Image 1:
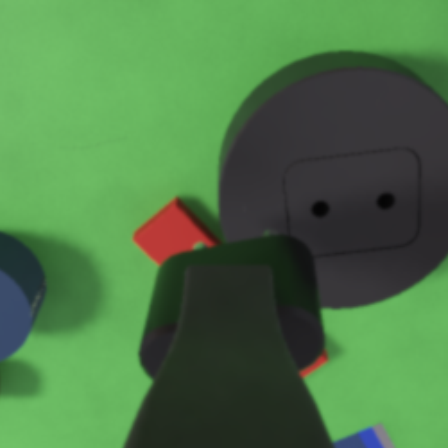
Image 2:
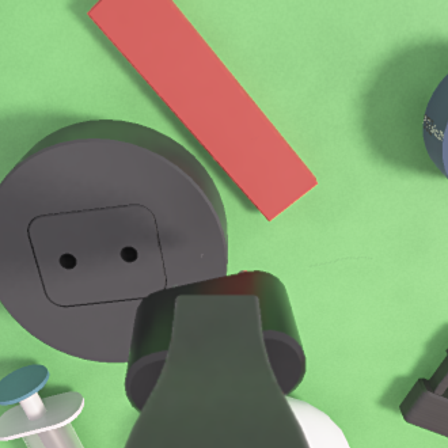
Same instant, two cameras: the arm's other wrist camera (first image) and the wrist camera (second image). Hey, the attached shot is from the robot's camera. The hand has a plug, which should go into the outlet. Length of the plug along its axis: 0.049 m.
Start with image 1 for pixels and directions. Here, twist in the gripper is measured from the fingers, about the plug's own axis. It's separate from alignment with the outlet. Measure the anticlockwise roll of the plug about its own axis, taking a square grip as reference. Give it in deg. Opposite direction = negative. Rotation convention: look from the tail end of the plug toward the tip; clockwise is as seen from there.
12.6
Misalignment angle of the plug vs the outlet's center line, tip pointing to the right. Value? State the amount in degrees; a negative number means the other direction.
2.9
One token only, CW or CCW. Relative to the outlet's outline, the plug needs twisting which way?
CW
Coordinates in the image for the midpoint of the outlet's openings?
[353, 205]
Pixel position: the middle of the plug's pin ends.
[235, 242]
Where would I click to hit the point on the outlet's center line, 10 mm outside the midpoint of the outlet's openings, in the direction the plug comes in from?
[358, 219]
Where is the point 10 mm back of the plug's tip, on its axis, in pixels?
[235, 260]
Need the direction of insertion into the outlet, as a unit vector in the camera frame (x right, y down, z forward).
[-0.01, -0.50, 0.86]
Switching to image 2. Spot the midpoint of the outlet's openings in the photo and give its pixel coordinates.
[98, 257]
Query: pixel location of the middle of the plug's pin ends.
[210, 283]
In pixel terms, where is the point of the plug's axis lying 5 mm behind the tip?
[210, 291]
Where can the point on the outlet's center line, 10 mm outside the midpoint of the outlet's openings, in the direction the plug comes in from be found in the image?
[92, 272]
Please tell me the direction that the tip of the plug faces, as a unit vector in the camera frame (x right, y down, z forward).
[-0.03, -0.47, 0.88]
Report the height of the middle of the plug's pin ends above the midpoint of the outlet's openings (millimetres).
20.5 mm
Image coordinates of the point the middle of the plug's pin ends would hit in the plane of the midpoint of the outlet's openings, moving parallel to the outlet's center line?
[211, 252]
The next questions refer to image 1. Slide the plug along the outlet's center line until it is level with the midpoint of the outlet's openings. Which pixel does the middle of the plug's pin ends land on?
[234, 211]
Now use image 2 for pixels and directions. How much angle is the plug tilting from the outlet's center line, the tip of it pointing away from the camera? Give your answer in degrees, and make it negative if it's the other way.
2.7
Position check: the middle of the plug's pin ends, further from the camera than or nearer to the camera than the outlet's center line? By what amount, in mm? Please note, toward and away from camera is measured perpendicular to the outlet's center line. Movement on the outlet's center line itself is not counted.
Nearer, 10.0 mm
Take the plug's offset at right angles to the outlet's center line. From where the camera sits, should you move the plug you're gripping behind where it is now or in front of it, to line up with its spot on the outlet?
Behind
